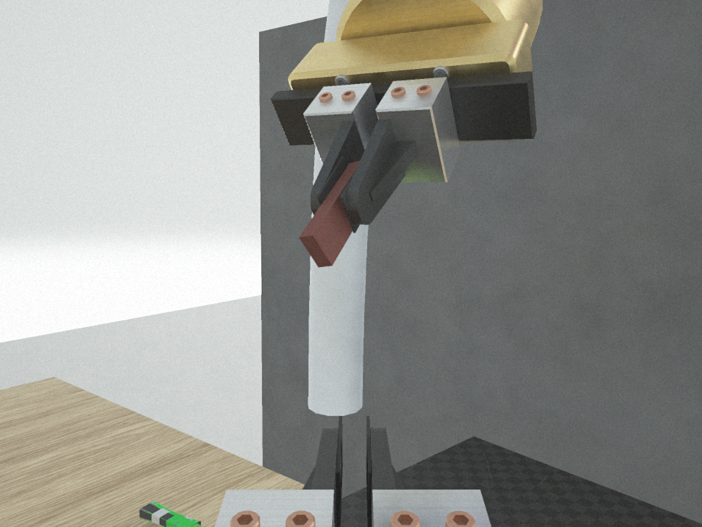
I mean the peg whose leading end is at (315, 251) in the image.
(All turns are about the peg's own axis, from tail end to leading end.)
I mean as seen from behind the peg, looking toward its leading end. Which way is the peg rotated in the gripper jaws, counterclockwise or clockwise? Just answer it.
Clockwise

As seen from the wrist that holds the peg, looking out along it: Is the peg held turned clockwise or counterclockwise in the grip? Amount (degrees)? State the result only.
Clockwise, 13 deg

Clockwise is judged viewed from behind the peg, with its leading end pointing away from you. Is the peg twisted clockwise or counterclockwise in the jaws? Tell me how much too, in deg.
Clockwise, 13 deg
